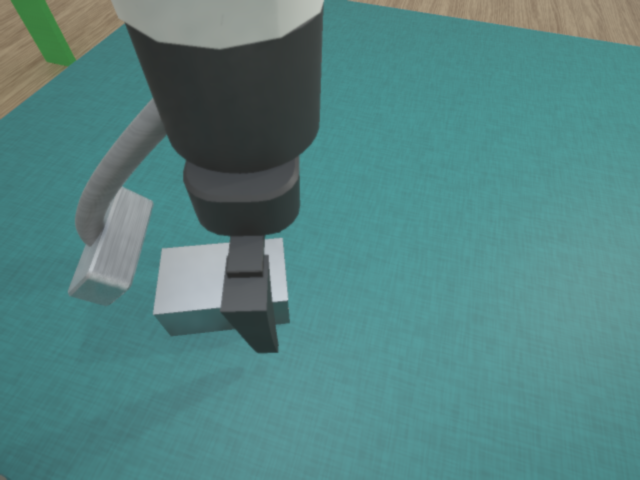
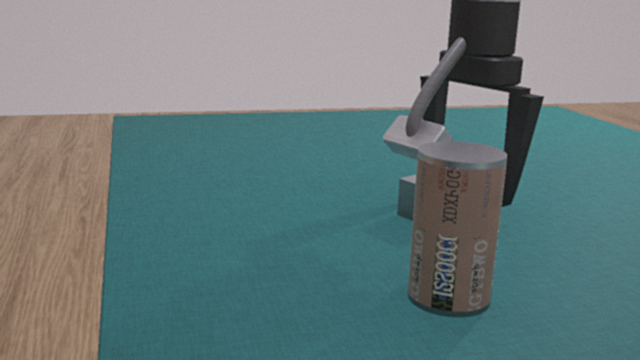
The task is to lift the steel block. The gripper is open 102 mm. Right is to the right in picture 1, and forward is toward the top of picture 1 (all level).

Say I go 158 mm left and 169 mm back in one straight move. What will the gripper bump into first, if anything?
The steel block
